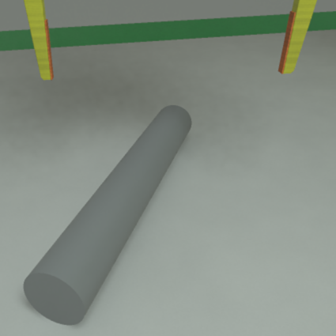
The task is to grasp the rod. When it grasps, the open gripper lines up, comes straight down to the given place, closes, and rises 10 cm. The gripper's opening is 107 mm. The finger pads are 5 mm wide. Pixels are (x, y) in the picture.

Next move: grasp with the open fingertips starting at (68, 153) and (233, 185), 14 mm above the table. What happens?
It's held firmly, and lifts cleanly.
